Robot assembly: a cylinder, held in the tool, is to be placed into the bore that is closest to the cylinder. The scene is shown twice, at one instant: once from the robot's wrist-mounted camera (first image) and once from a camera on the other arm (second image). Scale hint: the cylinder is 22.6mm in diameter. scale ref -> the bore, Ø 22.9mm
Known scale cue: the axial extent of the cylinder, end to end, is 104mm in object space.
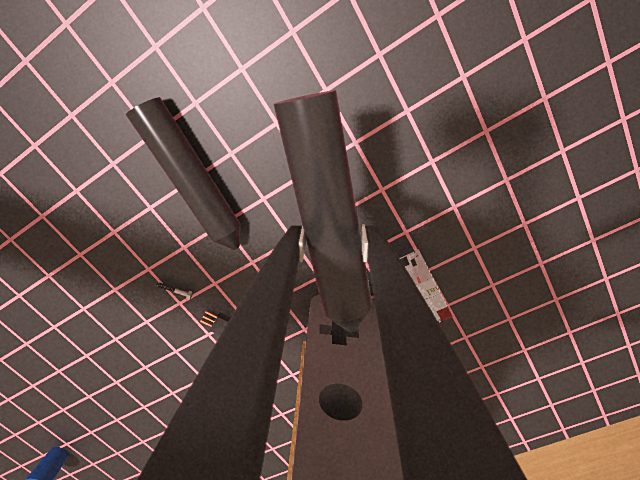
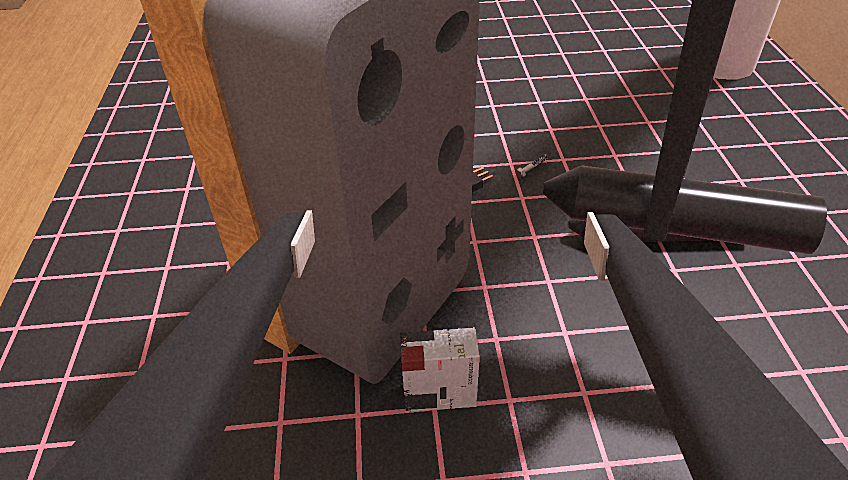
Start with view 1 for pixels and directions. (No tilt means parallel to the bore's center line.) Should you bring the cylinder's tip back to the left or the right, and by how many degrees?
The left, 17°

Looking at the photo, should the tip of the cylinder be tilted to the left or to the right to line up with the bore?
To the left.

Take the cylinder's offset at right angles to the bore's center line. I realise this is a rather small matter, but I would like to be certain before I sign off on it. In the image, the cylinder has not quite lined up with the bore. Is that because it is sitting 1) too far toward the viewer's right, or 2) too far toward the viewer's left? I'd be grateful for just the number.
2

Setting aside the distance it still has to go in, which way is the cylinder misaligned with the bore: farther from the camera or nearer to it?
Farther

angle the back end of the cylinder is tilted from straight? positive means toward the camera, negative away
+4°

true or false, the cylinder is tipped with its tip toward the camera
false
